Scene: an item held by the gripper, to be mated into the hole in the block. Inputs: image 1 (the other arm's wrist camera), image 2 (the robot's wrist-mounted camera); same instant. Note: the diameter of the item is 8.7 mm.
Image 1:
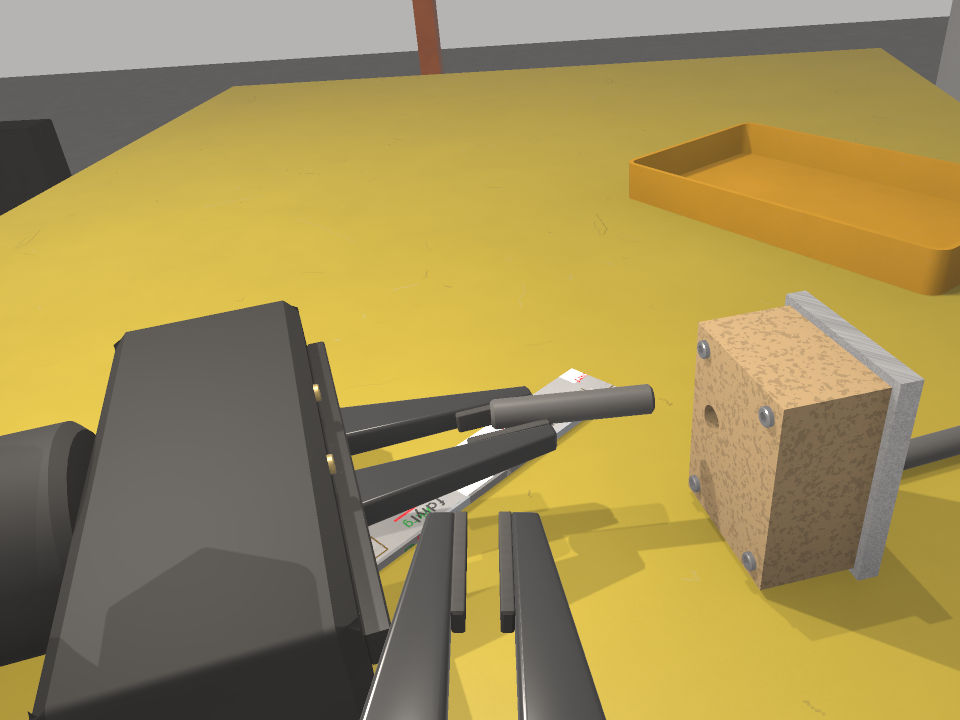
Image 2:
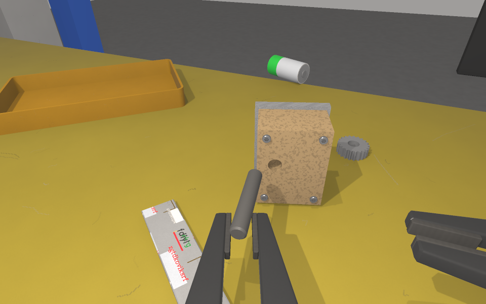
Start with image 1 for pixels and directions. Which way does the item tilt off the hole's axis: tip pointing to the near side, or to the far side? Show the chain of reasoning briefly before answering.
If it were straight, the item would be seen about 71° from end-on
It's seen about 77° from end-on
Its rear end leans 77 - 71 = 6° to the far side, so its tip points to the near side
So: Near side
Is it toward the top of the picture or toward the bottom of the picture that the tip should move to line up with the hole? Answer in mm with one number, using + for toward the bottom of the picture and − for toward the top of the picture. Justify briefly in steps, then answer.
Tip at (652, 398), hole at (711, 420)
Gap along the axis ≈ 12.6 mm
Pushed straight in, it lands at (693, 390)
Its miss has a component of 33.1 px toward the top of the picture
Scale that way ≈ 3.55 px/mm
Offset = 33.1 / 3.55 = 9.3 mm
So: +9.3
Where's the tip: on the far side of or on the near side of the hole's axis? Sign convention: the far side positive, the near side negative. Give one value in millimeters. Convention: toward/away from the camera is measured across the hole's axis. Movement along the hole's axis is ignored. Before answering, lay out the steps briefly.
Image 1: tip at (652, 398), hole at (711, 420)
Image 2: tip at (255, 173), hole at (274, 165)
Let g be the gap along the axis, d the offset away from image 1's camera, and s the offset downward in image 1
s ≈ -9.3 mm
In image 1 it looks 14.6 mm out along the axis: 0.92 g + 0.39 d + 0.01 s = 14.6
In image 2 it looks -11.7 mm across the axis (right is positive): -0.84 d + 0.55 s = -11.7
Solving: g = 12.6 mm, d = 7.8 mm
So: +7.8
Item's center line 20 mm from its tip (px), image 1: (583, 405)
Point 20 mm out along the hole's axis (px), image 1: (643, 434)
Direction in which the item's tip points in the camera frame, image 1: [1.00, -0.10, 0.02]
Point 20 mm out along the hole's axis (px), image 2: (275, 186)
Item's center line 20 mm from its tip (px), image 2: (248, 196)
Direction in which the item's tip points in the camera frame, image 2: [0.22, -0.55, 0.80]
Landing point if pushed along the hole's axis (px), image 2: (256, 161)
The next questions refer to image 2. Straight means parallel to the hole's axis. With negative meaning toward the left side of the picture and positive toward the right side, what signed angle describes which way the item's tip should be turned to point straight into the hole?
-8°
